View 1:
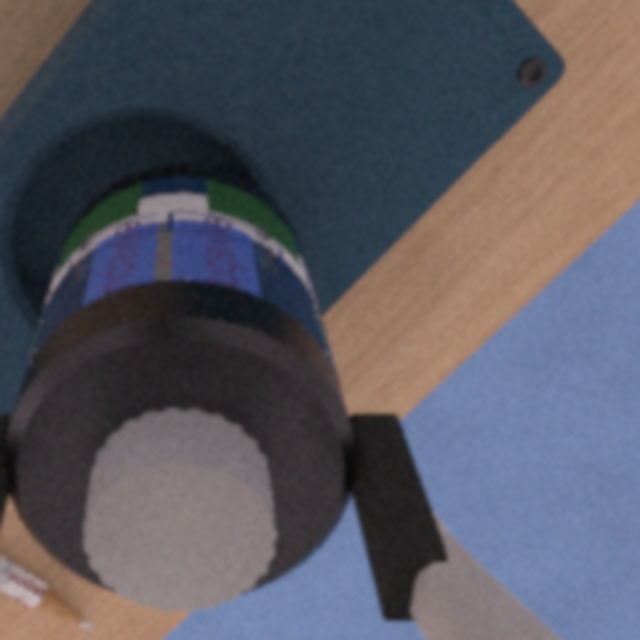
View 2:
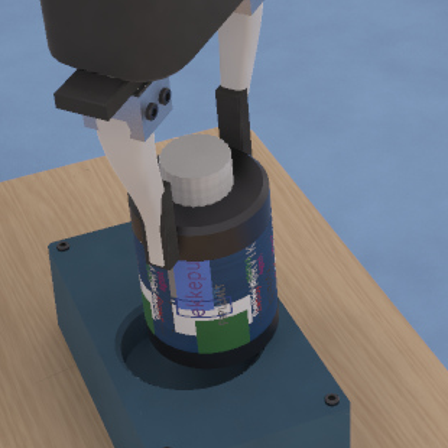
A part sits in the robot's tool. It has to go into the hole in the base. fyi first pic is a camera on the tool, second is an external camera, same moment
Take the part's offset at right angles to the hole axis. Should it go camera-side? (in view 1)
Yes.
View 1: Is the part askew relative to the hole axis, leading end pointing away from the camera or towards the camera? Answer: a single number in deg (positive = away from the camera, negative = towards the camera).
0
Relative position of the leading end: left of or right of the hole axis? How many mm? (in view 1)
6 mm right
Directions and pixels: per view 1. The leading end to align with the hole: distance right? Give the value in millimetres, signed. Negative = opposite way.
-6
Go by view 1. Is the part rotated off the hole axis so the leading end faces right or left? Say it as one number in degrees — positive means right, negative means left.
+6
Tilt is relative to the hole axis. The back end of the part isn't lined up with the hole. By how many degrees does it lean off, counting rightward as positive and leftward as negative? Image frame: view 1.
-6°
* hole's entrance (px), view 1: (143,252)
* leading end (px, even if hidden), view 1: (182,281)
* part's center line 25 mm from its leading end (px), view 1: (181,341)
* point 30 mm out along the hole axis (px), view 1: (153,318)
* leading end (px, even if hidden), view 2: (213,323)
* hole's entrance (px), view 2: (190,337)
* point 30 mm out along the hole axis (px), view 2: (186,270)
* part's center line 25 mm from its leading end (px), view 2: (207,272)
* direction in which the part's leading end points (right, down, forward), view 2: [0.05, 0.82, 0.57]
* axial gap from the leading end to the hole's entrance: 3 mm
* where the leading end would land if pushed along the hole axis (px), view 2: (213,328)
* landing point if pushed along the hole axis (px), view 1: (181,276)
